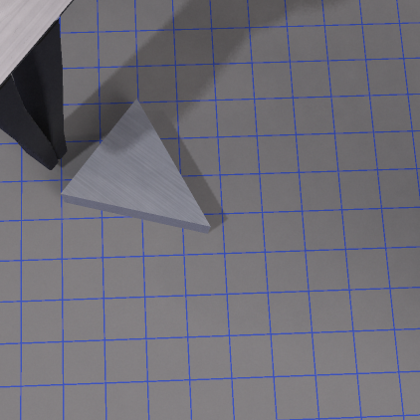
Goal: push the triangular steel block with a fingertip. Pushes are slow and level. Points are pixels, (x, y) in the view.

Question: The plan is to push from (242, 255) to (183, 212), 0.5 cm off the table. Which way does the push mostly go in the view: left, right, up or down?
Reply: left

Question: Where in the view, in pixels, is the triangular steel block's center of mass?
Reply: (136, 176)

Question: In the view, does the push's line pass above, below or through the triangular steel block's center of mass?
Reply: Through it

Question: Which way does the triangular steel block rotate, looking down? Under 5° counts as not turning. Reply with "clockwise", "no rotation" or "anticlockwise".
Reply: no rotation
